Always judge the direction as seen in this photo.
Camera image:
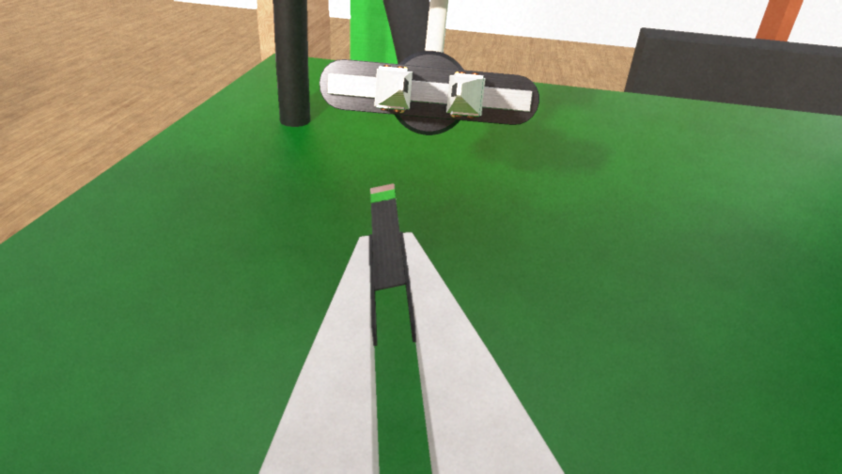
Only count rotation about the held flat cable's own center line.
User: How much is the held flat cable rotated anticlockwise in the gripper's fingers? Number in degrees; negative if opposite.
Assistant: 8
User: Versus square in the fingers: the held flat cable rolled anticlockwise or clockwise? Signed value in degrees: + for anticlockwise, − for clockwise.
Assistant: 8
